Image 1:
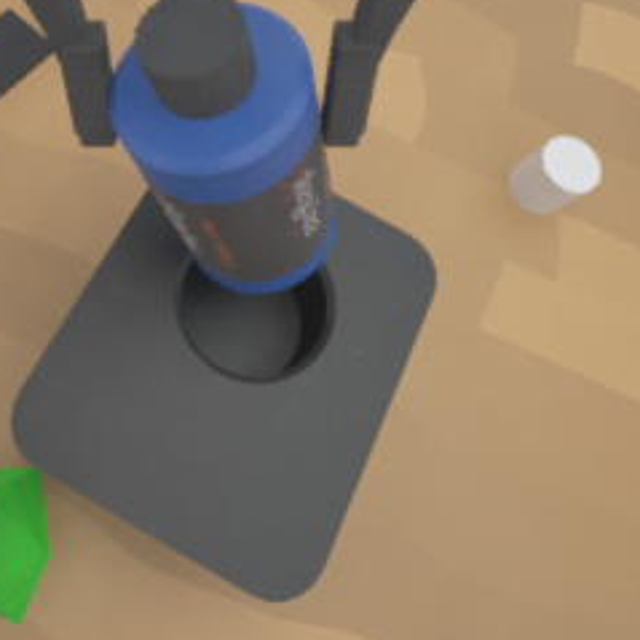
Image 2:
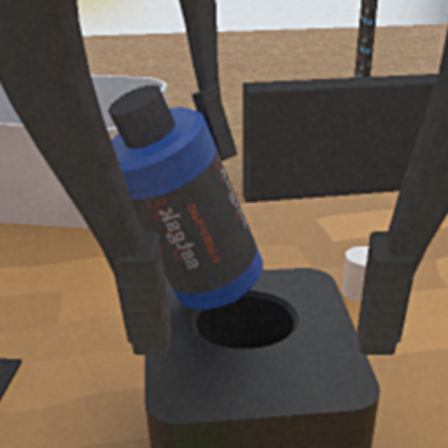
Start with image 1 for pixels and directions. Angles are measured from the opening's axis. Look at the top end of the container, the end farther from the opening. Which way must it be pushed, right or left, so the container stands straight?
Right
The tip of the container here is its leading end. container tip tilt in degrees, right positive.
20
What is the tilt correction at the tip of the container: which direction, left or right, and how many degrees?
Left, 20°
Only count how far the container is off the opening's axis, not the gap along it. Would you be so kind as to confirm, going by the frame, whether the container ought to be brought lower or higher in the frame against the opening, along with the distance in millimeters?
Lower, 16.5 mm
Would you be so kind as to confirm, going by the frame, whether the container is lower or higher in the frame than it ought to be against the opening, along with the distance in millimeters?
Higher, 16.5 mm
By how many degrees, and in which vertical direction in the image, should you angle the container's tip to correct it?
6° up
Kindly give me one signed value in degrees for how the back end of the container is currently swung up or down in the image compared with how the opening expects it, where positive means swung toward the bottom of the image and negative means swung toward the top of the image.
-6°
